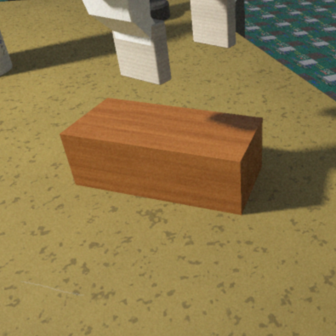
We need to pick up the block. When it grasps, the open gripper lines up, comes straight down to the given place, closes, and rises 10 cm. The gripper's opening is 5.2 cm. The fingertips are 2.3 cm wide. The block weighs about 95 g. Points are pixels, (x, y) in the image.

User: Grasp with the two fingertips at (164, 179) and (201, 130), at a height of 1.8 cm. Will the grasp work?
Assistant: Yes.
